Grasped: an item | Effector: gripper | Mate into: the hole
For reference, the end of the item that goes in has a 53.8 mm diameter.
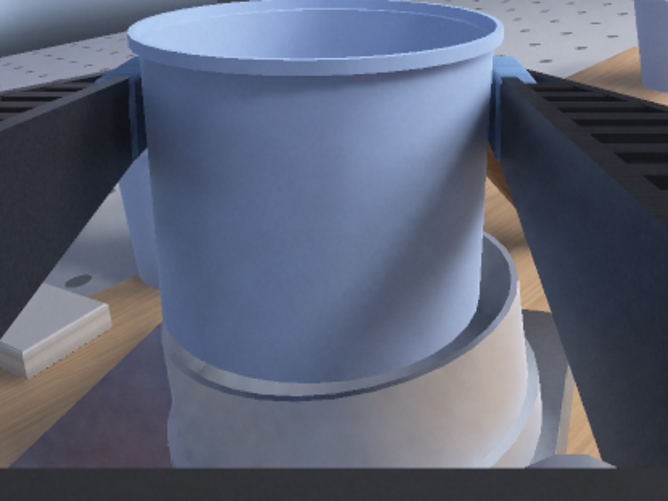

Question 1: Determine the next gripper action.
Swing the item's back end 7 degrees left, pivoting on its lower end. Move the item 12.8 mm away from the camera. Then slide it straight in.
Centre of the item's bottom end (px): x=323, y=284
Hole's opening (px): x=341, y=284
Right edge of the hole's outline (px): x=503, y=254
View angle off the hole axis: 62 degrees
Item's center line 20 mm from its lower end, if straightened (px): x=307, y=174
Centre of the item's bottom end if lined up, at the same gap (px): x=336, y=248
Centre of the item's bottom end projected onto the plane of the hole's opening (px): x=328, y=323
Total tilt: 7 degrees
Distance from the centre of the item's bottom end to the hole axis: 13.2 mm
